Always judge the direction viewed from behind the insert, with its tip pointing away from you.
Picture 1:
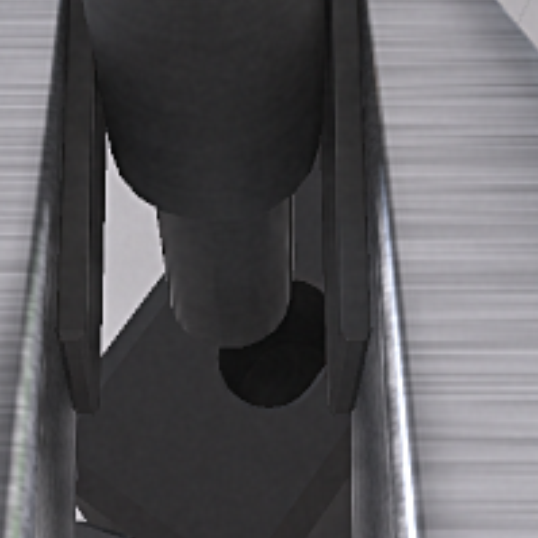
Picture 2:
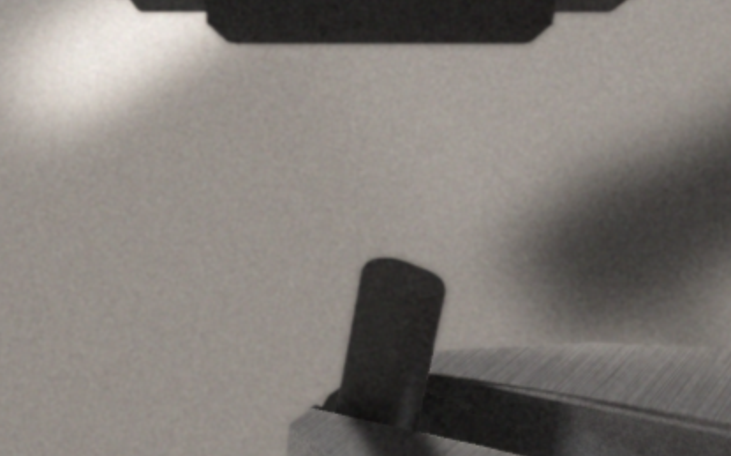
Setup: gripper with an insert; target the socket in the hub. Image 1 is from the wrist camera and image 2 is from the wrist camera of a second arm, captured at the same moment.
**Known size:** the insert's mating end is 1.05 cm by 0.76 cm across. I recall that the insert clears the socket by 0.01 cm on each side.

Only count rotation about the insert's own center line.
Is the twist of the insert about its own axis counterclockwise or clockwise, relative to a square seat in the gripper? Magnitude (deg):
8° clockwise
